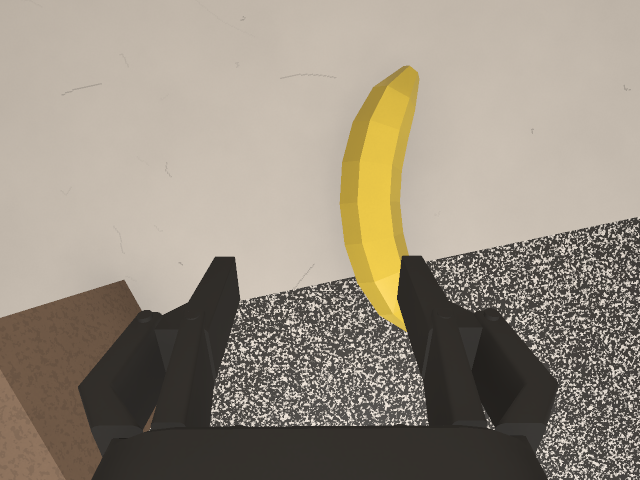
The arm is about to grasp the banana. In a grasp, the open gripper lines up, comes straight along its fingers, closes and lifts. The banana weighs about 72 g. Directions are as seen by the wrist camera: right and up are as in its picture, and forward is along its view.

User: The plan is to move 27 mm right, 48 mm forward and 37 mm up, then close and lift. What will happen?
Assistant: It's held firmly, and lifts cleanly.

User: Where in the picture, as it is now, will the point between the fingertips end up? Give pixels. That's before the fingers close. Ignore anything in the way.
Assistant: [368, 203]

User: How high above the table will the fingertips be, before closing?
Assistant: 7 mm

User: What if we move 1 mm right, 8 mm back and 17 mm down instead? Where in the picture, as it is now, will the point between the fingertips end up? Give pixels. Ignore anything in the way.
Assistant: [320, 321]

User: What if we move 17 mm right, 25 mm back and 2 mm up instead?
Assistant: [366, 280]
